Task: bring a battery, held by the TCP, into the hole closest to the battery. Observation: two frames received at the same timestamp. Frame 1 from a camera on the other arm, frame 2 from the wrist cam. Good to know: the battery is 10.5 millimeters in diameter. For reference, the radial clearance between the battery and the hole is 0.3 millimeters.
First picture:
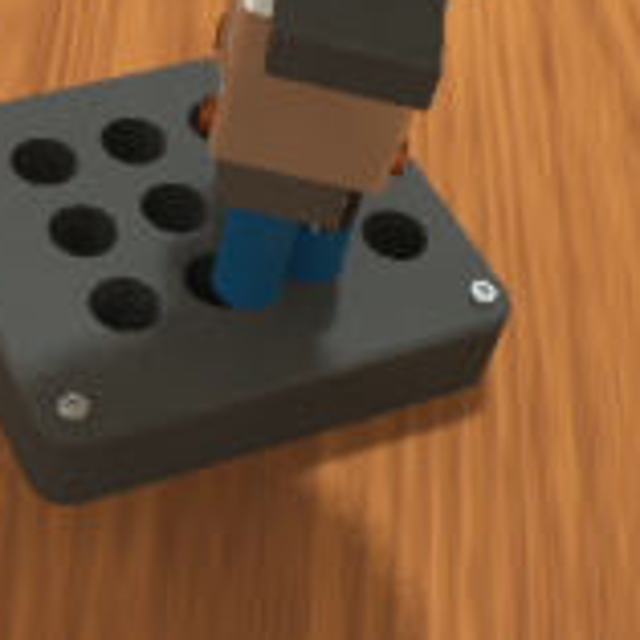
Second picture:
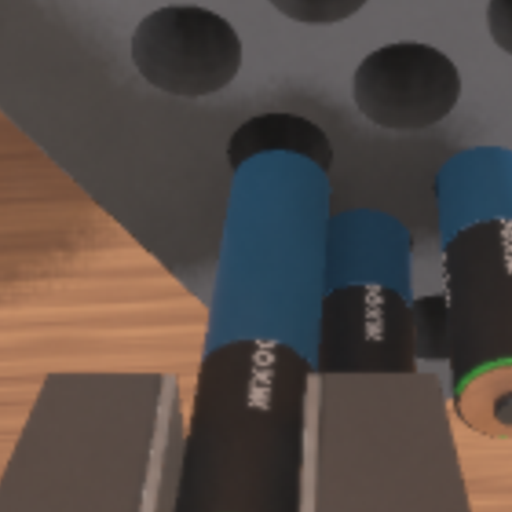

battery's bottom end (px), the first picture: [245, 284]
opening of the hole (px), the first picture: [219, 279]
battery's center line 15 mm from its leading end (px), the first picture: [262, 218]
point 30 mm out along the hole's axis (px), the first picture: [250, 137]
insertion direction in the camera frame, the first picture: [-0.01, 0.59, 0.81]
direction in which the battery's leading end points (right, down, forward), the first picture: [0.00, 0.56, 0.83]
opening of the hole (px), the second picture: [279, 154]
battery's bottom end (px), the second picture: [281, 186]
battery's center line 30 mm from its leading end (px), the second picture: [252, 415]
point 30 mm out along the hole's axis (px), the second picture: [260, 380]
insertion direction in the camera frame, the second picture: [0.00, -0.55, 0.83]
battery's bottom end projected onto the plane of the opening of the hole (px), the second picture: [281, 184]
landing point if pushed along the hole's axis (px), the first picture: [245, 285]
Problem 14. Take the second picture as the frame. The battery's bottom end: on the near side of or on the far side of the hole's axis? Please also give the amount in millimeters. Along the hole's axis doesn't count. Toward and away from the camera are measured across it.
far side, 4.1 mm
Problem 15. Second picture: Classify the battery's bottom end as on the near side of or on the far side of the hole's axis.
far side
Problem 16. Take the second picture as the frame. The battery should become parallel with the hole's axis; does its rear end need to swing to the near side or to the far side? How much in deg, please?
0°
